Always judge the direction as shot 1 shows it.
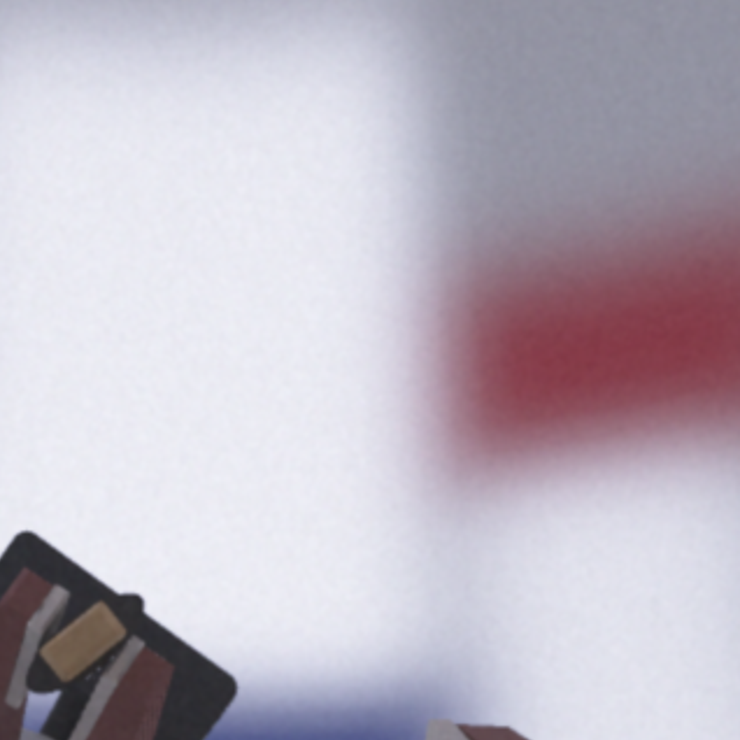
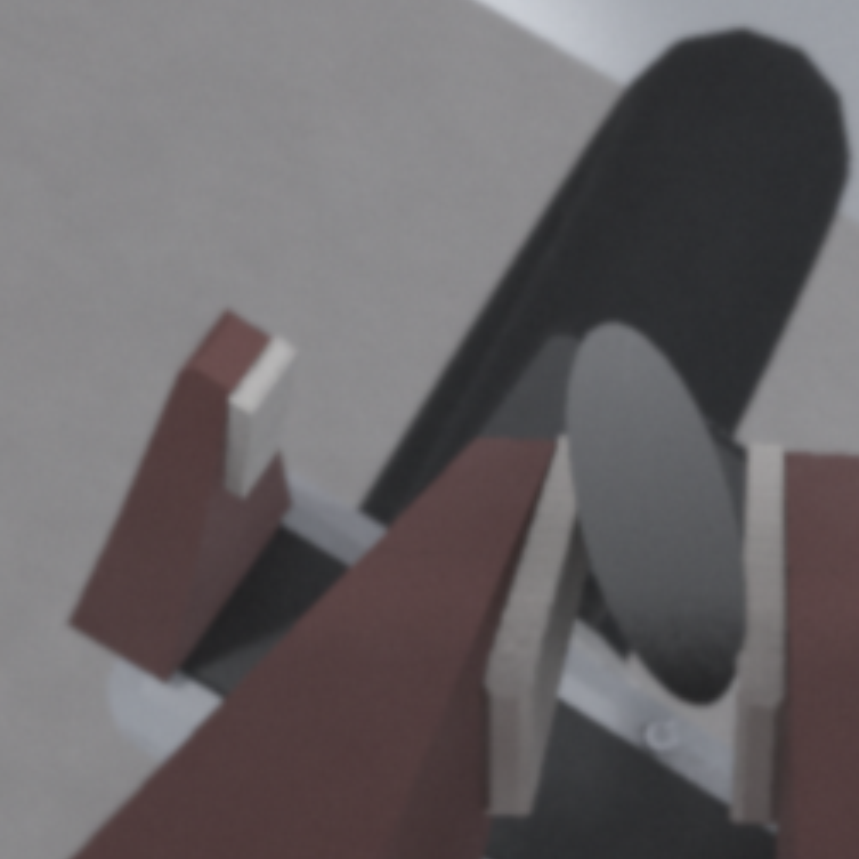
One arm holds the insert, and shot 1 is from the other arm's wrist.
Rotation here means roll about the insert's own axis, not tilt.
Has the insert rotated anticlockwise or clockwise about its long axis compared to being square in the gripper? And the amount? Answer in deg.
18° clockwise
